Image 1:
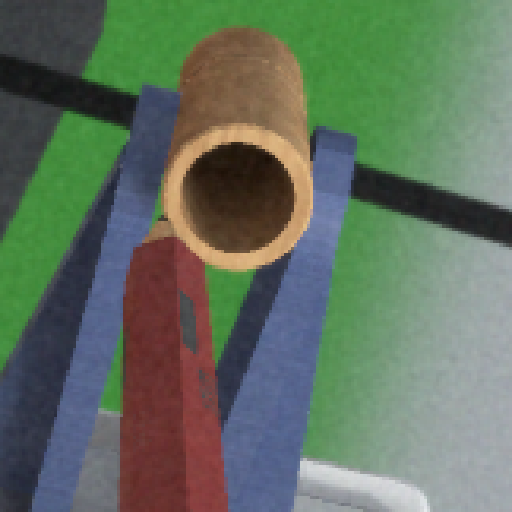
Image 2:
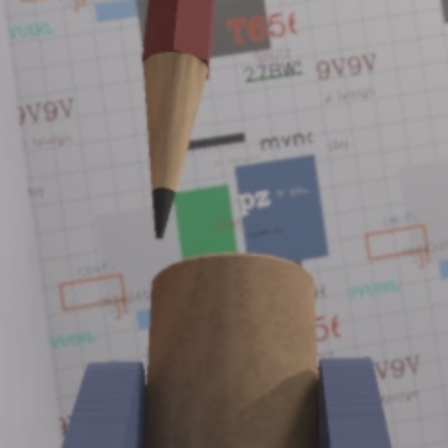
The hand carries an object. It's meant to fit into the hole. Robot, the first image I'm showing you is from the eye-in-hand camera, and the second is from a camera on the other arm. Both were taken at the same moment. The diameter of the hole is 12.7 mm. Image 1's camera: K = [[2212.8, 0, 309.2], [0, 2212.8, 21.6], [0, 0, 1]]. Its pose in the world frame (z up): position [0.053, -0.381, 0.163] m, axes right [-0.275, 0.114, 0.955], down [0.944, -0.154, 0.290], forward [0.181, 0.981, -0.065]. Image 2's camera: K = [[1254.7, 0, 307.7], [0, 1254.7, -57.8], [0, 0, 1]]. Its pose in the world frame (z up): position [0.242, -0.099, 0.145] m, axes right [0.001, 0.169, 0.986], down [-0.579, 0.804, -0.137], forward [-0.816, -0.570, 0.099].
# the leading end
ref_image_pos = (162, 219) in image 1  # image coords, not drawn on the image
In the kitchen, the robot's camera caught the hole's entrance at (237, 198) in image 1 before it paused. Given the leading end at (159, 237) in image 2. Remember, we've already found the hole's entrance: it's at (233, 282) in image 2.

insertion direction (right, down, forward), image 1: [-0.02, -0.19, 0.98]
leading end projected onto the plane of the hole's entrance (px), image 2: (157, 271)
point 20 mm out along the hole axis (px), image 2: (234, 107)
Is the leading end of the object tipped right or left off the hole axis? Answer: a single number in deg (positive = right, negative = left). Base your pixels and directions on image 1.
-2.9
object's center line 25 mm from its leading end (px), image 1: (165, 289)
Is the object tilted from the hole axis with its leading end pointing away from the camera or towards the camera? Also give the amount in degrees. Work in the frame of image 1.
0.6° away
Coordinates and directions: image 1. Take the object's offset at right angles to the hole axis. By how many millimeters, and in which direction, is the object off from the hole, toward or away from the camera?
2.1 mm away from the camera
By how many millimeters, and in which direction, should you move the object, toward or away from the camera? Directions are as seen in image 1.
2.1 mm toward the camera
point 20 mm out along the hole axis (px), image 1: (235, 252)
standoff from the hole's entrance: 3.6 mm
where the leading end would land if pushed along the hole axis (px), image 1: (164, 209)
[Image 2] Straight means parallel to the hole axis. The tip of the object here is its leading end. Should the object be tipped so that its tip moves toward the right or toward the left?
Its tip should move toward the right.
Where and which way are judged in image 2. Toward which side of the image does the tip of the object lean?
Left
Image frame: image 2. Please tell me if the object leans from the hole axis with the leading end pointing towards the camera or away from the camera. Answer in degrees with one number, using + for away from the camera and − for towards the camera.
-0.9
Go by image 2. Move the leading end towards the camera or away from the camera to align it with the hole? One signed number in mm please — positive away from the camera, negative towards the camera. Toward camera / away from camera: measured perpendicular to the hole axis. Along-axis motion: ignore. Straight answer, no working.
+2.8
